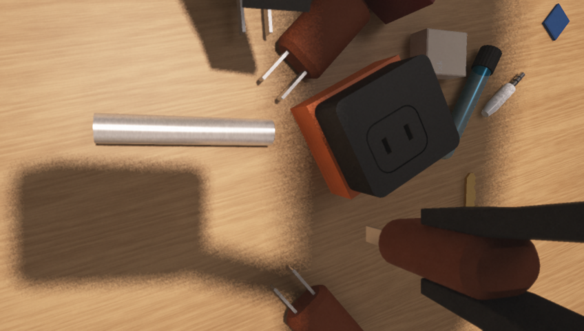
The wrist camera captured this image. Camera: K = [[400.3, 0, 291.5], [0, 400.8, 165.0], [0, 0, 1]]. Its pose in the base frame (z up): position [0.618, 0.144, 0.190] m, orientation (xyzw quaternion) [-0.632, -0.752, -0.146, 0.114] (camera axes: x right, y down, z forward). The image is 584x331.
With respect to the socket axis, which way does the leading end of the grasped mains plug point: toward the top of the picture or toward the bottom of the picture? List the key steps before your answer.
Leading end at (381, 232)
50 mm back along its center line: (469, 257)
If it were straight, that would be at (476, 271)
The difference has a component of 13.2 px toward the top of the picture
At about 3.39 px/mm, that's 13.2 / 3.39 = 3.9 mm
Its back end leans asin(3.9 / 50) = 4° that way, so its leading end points toward the bottom of the picture
=> down
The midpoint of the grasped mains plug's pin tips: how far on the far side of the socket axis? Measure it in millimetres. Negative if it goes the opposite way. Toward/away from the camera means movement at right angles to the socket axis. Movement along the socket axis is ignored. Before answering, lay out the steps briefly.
Leading end at (381, 232), socket at (398, 139)
Gap along the axis ≈ 8.7 mm
Pushed straight in, it lands at (369, 228)
Its miss has a component of 9.9 px nearer to the camera
Scale that way ≈ 1.94 px/mm
Offset = 9.9 / 1.94 = 5.1 mm
=> -5.1
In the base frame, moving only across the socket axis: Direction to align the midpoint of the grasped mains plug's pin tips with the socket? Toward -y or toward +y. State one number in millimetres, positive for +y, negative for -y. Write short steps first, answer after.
Move toward the bottom of the picture ≈ -40.4 mm, along [1.00, -0.03, 0.00]
Move further from the camera ≈ 5.1 mm, along [0.03, 1.00, 0.00]
y: -40.4 × -0.03 + 5.1 × 1.0 = 6.3 mm
=> 6.3
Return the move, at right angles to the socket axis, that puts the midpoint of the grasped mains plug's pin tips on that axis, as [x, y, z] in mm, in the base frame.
[-40.3, 6.2, 0.0]
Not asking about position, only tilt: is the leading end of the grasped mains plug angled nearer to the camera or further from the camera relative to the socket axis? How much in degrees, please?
4° further
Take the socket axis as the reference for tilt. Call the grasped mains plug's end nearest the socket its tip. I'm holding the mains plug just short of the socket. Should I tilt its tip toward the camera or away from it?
Toward the camera.
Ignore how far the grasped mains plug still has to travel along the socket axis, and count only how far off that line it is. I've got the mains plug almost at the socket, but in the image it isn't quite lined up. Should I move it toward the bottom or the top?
top
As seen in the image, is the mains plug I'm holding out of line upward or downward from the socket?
downward
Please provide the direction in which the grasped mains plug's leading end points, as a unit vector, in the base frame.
[0.08, 0.07, -0.99]
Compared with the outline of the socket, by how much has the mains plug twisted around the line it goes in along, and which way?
Clockwise, 30°.
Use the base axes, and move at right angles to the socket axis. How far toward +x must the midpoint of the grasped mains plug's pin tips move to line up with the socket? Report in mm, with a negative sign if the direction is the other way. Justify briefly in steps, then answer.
Move toward the bottom of the picture ≈ -40.4 mm, along [1.00, -0.03, 0.00]
Move further from the camera ≈ 5.1 mm, along [0.03, 1.00, 0.00]
x: -40.4 × 1.0 + 5.1 × 0.03 = -40.2 mm
=> -40.2
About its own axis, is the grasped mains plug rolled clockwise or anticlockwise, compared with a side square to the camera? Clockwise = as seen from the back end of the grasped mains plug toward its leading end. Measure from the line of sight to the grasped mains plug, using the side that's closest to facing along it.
anticlockwise
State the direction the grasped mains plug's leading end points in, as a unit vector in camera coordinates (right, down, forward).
[-0.31, 0.01, 0.95]
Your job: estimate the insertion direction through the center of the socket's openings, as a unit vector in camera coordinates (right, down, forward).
[-0.36, -0.08, 0.93]
